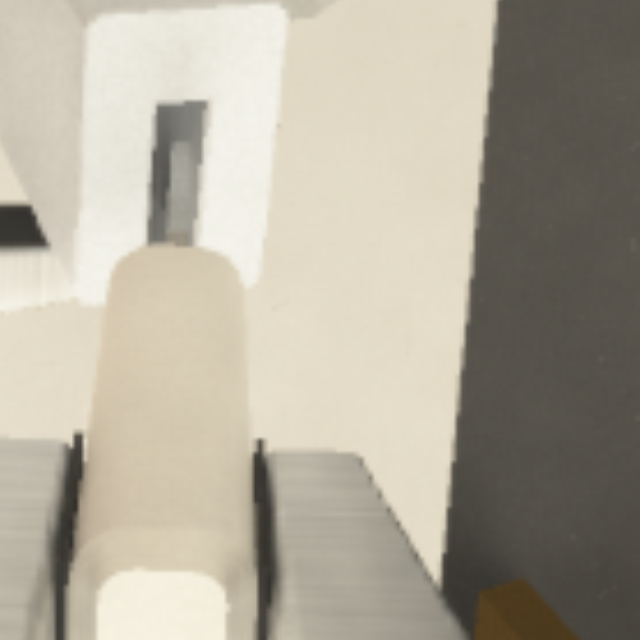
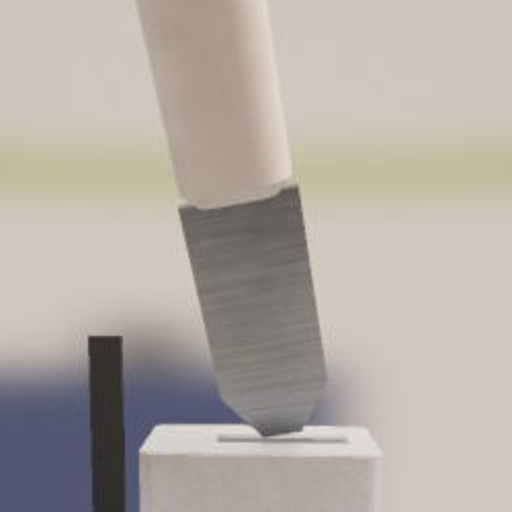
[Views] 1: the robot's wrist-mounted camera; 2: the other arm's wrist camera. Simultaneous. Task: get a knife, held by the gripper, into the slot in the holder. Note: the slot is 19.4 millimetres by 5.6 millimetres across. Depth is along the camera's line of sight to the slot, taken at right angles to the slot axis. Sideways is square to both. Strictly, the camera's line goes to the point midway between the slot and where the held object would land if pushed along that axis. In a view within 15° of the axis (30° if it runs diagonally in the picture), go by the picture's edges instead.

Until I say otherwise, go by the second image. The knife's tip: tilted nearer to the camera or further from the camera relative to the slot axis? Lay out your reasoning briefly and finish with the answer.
If it were straight, the knife would be seen about 79° from end-on
It's seen about 60° from end-on
Its back end leans 79 - 60 = 19° nearer to the camera, so its tip points further from the camera
So: Further
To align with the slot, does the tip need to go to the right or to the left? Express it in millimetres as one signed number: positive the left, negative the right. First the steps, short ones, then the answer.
Tip at [282, 433], slot at [281, 438]
Gap along the axis ≈ 0.9 mm
Pushed straight in, it lands at [282, 438]
Its miss has a component of 1.4 px to the right
Scale that way ≈ 6.54 px/mm
Offset = 1.4 / 6.54 = 0.2 mm
So: 0.2
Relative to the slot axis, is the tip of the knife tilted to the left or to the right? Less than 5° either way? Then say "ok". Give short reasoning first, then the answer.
Tip at [282, 433]
50 mm back along its center line: [216, 80]
If it were straight, that would be at [289, 77]
The difference has a component of 68.2 px to the left
At about 7.71 px/mm, that's 68.2 / 7.71 = 8.8 mm
Its back end leans asin(8.8 / 50) = 10° that way, so its tip points to the right
So: Right
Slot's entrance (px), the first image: [176, 186]
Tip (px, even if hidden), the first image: [179, 191]
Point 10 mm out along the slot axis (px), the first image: [205, 231]
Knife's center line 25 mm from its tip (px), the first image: [176, 272]
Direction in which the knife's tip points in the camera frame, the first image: [0.03, -0.42, 0.91]
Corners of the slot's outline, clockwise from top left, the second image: [218, 434], [342, 435], [346, 443], [216, 441]
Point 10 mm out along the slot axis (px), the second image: [282, 373]
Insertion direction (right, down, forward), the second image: [-0.01, 0.97, 0.25]
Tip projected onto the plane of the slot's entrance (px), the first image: [177, 187]
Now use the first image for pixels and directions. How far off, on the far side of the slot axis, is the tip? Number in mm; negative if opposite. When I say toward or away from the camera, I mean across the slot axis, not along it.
0.2
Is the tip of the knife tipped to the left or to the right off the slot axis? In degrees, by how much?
10° right
